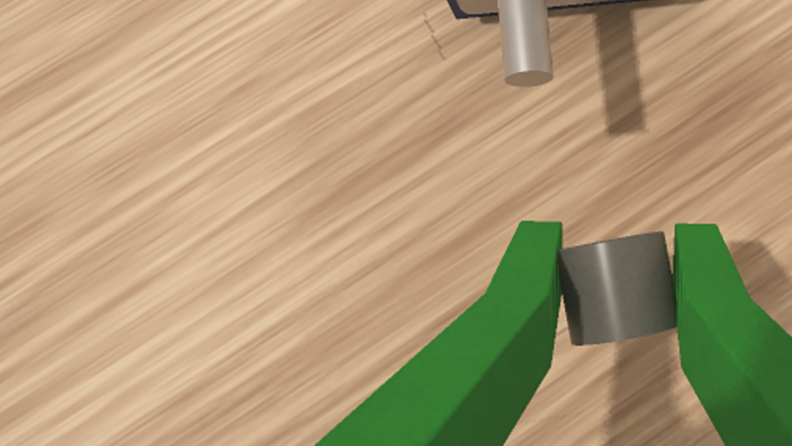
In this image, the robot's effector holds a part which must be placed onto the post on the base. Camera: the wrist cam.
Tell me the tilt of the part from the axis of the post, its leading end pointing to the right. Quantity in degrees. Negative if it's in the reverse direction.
-4
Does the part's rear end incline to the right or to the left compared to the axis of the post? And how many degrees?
4° right
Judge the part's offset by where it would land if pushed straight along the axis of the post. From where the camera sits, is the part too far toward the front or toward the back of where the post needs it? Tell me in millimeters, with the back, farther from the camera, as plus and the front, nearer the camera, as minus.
+2.8 mm
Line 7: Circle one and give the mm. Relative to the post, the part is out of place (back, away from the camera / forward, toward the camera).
Back, away from the camera, 2.8 mm
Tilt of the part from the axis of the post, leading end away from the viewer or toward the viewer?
toward
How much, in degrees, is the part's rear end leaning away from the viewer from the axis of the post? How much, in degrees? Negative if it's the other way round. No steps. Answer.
6
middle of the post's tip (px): (529, 78)
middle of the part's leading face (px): (609, 240)
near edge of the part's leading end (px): (611, 239)
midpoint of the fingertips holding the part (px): (618, 256)
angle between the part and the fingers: 65°
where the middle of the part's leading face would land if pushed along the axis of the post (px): (591, 78)
